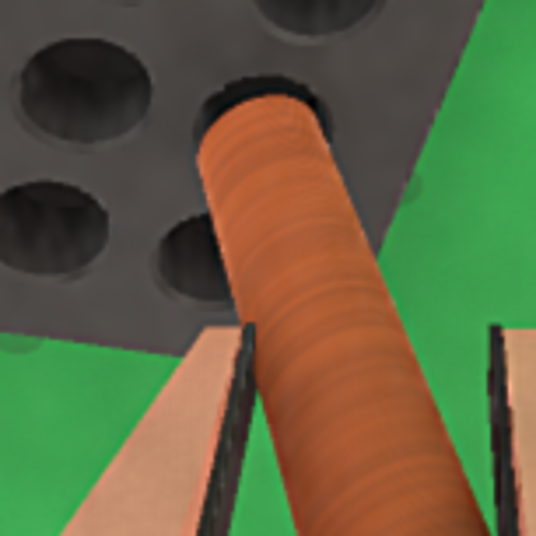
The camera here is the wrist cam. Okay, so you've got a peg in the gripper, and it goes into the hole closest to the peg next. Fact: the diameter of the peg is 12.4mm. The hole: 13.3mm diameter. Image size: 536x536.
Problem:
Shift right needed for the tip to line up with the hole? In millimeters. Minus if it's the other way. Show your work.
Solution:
Tip at [259, 146], hole at [264, 131]
Gap along the axis ≈ 3.9 mm
Pushed straight in, it lands at [261, 120]
Its miss has a component of 3.5 px left
Scale that way ≈ 9.54 px/mm
Offset = 3.5 / 9.54 = 0.4 mm
Answer: 0.4
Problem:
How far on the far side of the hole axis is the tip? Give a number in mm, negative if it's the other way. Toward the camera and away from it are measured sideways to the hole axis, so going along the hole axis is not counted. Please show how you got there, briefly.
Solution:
Tip at [259, 146], hole at [264, 131]
Gap along the axis ≈ 3.9 mm
Pushed straight in, it lands at [261, 120]
Its miss has a component of 11.3 px closer to the camera
Scale that way ≈ 7.59 px/mm
Offset = 11.3 / 7.59 = 1.5 mm
Answer: -1.5
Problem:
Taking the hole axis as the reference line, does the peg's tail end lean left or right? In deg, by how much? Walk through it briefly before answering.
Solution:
Tip at [259, 146]
30 mm back along its center line: [351, 415]
If it were straight, that would be at [238, 431]
The difference has a component of 113.5 px right
At about 13.16 px/mm, that's 113.5 / 13.16 = 8.6 mm
Its tail end leans asin(8.6 / 30) = 17° that way, so its tip points left
Answer: right, 17 deg
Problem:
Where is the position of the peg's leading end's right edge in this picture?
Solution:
[317, 134]
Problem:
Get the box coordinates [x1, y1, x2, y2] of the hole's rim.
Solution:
[200, 80, 326, 180]
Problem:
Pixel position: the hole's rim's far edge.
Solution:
[260, 180]
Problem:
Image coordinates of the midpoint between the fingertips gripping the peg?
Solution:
[373, 353]
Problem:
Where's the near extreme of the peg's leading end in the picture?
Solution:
[263, 97]
